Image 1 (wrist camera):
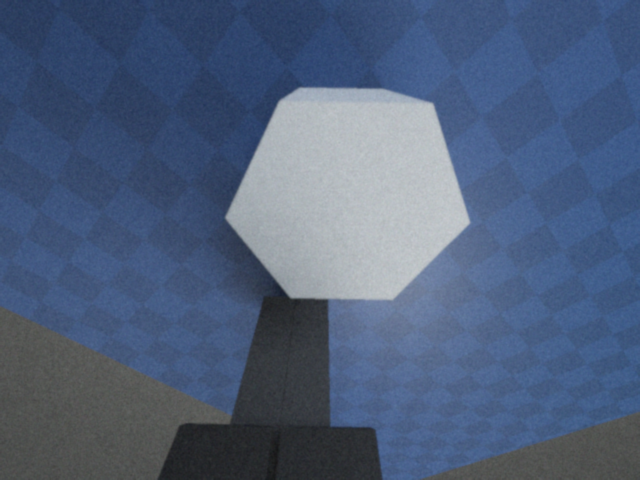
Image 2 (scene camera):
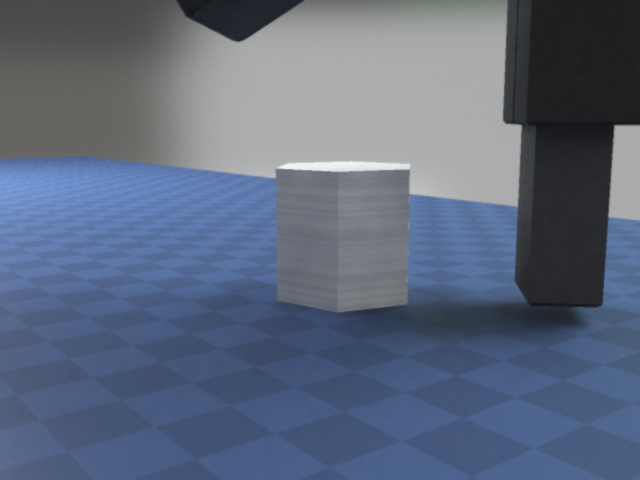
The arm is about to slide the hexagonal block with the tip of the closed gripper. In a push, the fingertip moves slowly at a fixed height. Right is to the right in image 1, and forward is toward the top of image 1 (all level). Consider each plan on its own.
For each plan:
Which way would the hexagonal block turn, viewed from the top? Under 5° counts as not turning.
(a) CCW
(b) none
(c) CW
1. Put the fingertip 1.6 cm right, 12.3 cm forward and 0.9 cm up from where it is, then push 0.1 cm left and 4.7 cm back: b
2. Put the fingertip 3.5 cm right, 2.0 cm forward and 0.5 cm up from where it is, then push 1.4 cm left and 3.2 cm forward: b
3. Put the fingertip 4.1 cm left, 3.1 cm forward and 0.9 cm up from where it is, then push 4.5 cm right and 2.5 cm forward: b
